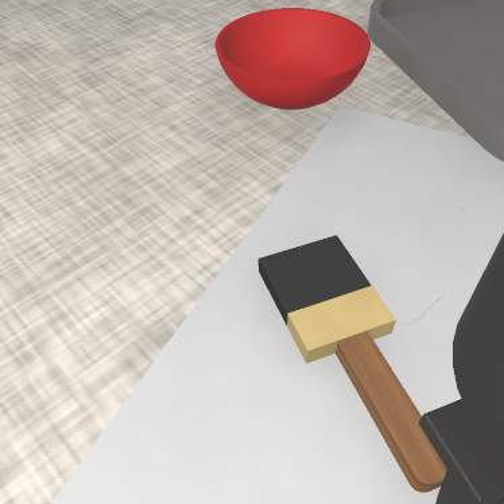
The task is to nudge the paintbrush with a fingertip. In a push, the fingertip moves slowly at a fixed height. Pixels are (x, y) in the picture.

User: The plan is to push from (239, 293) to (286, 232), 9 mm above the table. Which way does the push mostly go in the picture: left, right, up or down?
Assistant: up

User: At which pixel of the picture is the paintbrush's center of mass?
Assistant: (343, 328)

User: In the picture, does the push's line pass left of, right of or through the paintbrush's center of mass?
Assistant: Left of it

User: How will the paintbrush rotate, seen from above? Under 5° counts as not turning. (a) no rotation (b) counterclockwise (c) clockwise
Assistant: c
